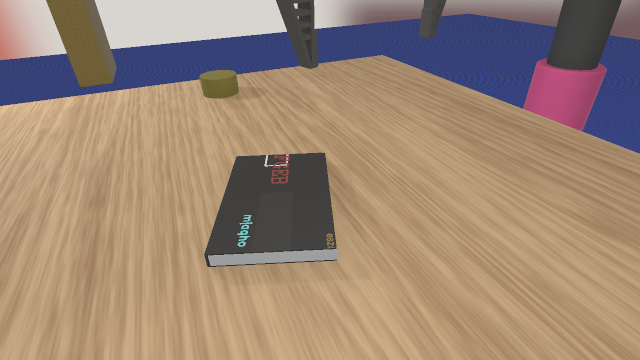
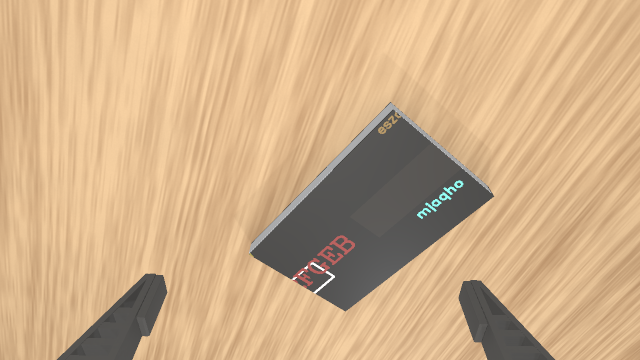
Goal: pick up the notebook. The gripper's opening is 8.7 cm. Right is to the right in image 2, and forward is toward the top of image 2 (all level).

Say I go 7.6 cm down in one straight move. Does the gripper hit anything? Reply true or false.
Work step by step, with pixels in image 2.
Path of the gripper's tip: [313, 286] to [316, 160]
Height above the table: 12.2 cm to 4.6 cm
Nothing is in the way.
Answer: false
